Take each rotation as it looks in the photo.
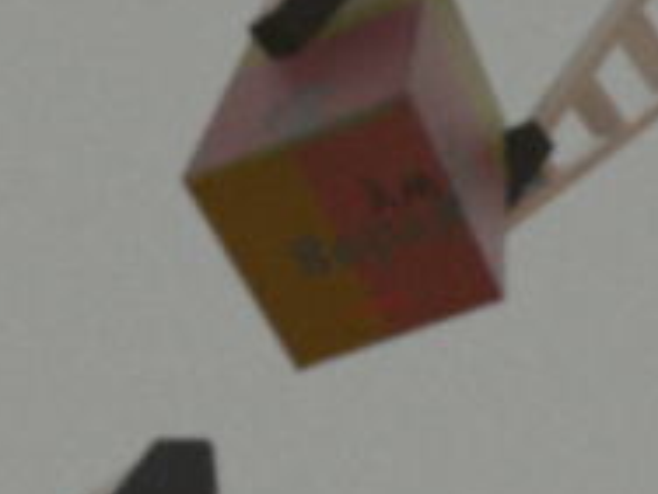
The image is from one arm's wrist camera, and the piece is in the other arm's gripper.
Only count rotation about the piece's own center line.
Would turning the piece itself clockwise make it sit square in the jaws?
No
